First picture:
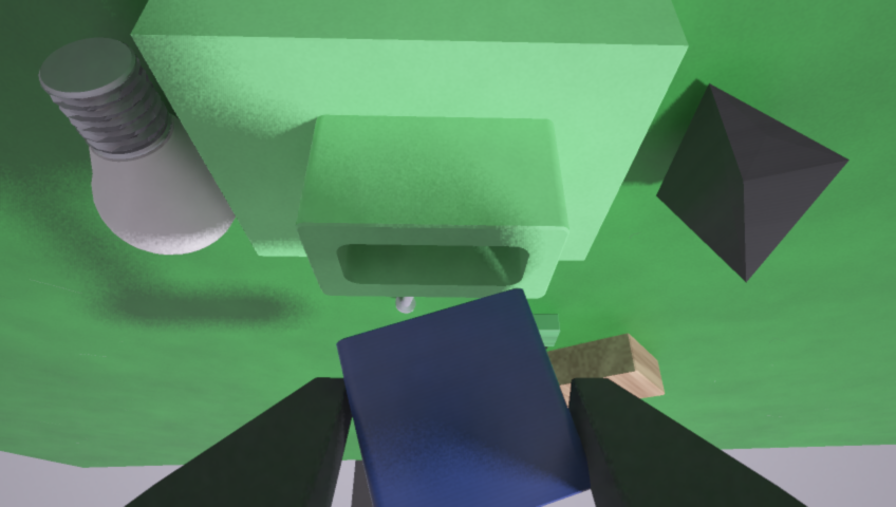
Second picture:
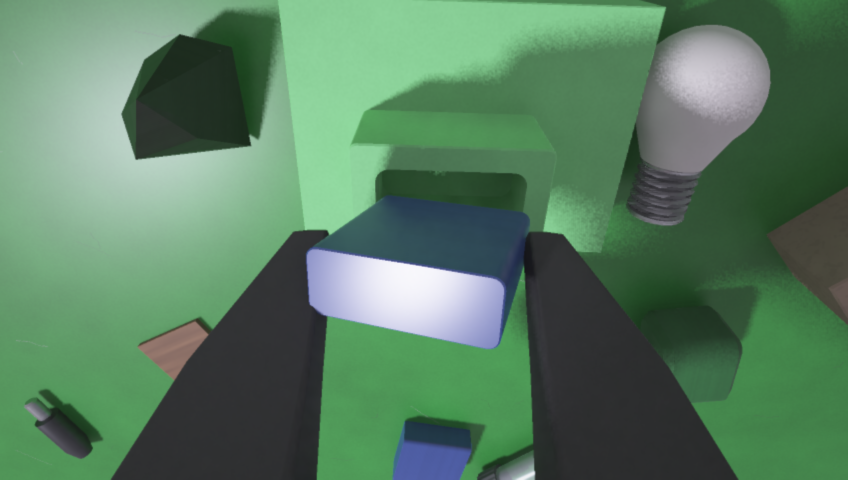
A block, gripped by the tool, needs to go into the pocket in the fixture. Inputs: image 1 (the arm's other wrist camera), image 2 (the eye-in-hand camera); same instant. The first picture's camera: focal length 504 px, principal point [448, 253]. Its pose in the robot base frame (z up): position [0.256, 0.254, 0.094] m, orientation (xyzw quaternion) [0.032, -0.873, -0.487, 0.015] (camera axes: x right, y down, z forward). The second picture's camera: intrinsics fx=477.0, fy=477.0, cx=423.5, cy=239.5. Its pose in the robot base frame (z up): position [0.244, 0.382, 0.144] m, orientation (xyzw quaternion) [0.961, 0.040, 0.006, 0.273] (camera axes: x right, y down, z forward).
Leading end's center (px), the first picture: [431, 321]
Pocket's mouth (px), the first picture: [433, 266]
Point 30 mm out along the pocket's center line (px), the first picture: [429, 438]
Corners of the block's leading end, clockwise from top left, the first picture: [333, 340], [524, 284], [514, 305], [346, 355]
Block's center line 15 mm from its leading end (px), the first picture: [458, 410]
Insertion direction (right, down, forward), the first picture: [0.01, -0.85, 0.52]
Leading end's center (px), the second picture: [451, 230]
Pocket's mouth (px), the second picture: [449, 200]
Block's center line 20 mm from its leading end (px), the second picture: [421, 268]
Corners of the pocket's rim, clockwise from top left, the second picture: [374, 168], [529, 173], [520, 230], [376, 226]
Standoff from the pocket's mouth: 11 mm
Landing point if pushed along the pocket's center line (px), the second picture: [449, 205]
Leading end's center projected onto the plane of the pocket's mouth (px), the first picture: [433, 263]
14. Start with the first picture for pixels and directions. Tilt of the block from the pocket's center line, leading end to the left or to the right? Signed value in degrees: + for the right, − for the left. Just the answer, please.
-18
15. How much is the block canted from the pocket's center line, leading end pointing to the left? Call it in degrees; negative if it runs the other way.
18
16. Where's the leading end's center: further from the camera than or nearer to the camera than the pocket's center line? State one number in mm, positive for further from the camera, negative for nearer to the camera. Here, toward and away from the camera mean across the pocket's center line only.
-1
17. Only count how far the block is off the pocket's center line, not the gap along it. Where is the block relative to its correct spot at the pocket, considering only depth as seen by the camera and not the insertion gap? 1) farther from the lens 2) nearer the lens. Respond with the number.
2
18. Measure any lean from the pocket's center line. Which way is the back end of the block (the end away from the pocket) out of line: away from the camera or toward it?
Away from the camera
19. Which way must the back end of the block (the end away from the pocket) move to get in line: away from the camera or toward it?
Toward it
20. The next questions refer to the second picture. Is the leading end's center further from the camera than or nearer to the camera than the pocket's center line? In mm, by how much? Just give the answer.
1 mm further
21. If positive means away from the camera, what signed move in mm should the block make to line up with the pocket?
-1 mm
